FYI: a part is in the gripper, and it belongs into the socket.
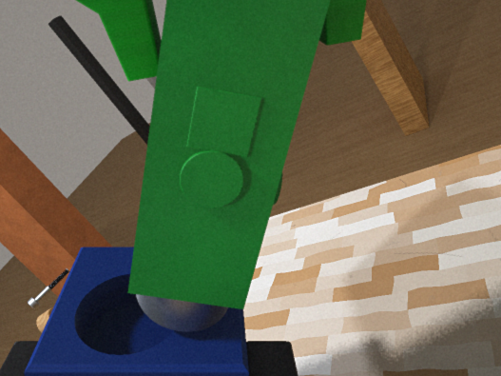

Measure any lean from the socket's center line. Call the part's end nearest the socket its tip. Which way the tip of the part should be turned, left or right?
It should be turned to the right.

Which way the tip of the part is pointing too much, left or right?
It points too much to the left.

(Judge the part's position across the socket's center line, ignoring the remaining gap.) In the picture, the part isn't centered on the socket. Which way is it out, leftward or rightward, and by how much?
Rightward, 13.8 mm

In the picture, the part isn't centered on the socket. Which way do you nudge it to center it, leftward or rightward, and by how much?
Leftward, 13.8 mm
